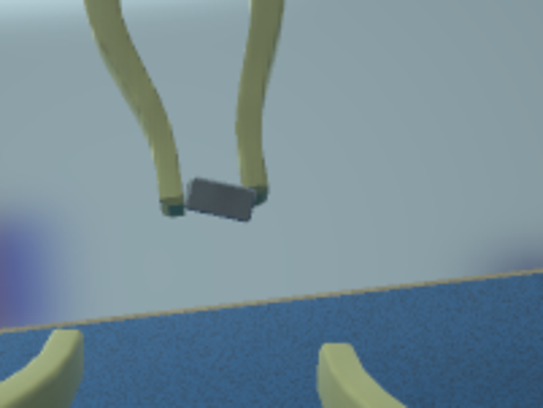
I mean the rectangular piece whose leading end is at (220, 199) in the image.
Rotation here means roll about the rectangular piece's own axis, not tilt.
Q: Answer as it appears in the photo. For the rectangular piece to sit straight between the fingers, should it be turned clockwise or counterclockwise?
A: Counterclockwise
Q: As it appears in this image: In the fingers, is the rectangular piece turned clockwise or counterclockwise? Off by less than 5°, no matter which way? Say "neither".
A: Clockwise
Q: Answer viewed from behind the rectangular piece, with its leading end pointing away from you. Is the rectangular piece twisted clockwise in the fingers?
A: No
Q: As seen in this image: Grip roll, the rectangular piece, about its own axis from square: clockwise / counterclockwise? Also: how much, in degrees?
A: Clockwise, 20°
